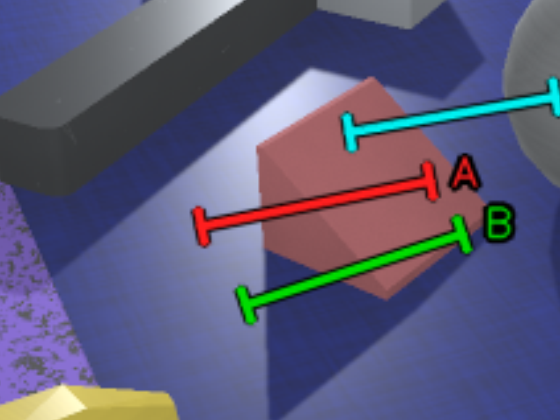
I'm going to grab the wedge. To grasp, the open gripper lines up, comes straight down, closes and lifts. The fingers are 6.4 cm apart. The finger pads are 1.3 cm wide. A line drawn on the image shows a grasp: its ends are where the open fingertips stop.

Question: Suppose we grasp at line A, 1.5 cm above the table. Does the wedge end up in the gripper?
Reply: No.
